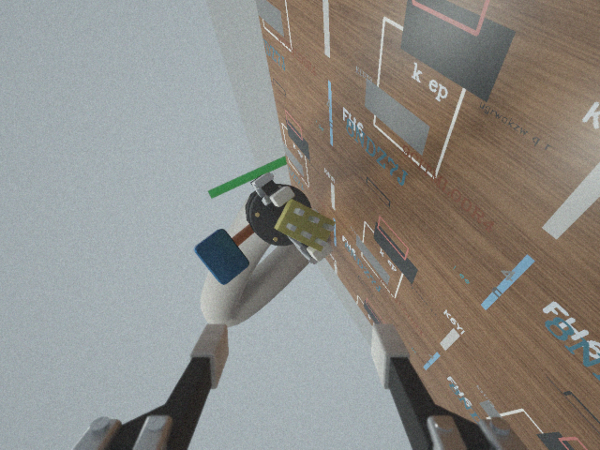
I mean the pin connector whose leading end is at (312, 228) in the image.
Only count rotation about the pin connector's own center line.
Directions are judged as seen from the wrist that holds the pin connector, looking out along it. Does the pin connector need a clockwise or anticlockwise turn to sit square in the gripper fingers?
anticlockwise

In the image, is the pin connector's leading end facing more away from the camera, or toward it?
toward
